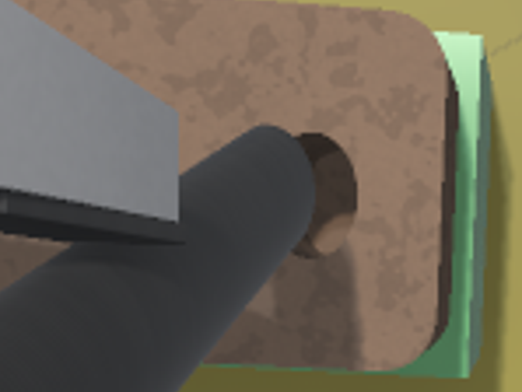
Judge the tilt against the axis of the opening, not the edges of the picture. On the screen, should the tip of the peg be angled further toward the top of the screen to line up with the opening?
No

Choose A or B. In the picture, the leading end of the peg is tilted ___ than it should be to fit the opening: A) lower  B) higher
B

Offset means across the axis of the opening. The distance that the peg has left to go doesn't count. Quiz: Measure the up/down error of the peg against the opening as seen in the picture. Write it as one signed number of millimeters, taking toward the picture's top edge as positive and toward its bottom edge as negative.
-1 mm

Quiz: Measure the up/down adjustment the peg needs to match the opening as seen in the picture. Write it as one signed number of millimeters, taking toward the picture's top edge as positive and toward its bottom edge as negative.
+1 mm
